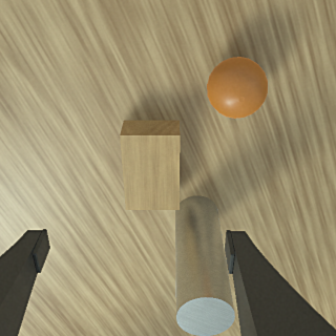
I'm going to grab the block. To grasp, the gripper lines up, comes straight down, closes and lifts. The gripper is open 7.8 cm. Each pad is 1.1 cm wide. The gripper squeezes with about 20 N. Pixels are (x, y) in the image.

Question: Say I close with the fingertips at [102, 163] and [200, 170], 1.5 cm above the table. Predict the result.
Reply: It's held firmly, and lifts cleanly.
